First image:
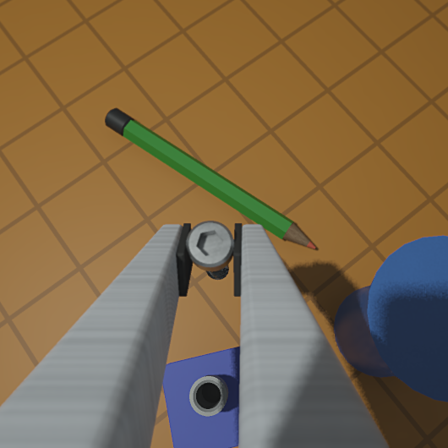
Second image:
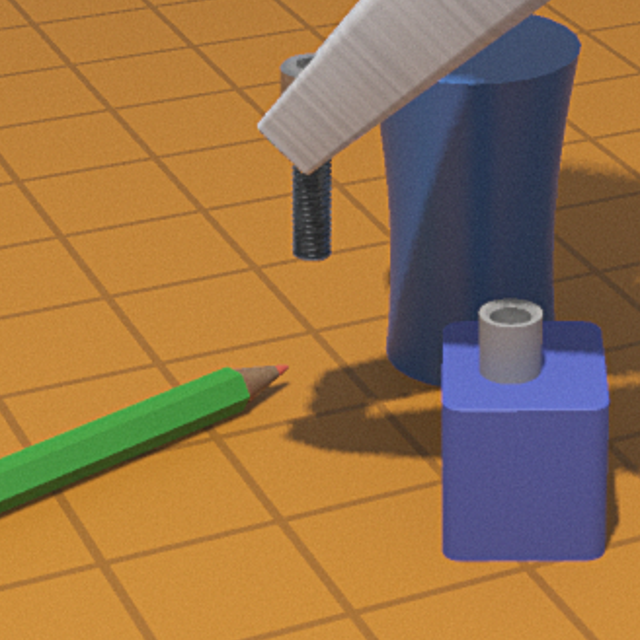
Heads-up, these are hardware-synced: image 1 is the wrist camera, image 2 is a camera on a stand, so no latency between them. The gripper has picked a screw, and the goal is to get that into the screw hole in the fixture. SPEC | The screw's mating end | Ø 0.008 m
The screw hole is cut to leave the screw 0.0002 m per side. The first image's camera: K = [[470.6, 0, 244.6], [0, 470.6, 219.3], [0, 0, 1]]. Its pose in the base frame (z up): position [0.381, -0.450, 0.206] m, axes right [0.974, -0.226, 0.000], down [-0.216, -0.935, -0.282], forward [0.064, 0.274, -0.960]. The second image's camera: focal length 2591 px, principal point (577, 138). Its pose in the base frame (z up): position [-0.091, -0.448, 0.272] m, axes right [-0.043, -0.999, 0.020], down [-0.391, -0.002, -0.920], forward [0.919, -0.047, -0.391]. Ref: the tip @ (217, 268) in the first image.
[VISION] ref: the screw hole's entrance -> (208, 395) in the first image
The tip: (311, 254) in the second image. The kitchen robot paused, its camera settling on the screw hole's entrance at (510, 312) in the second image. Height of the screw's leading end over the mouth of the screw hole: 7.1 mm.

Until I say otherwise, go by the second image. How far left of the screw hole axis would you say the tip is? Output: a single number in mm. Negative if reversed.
39.3
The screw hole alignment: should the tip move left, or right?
right
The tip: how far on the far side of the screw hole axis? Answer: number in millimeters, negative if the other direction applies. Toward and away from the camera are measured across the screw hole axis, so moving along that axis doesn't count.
12.8
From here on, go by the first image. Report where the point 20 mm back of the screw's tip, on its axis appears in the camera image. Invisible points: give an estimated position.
(214, 258)
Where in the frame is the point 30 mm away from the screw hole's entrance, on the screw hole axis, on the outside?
(199, 404)
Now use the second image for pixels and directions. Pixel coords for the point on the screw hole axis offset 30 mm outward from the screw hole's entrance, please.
(512, 174)
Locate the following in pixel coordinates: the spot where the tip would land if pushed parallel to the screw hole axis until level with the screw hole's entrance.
(312, 285)
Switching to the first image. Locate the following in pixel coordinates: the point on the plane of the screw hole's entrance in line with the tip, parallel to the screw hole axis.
(218, 272)
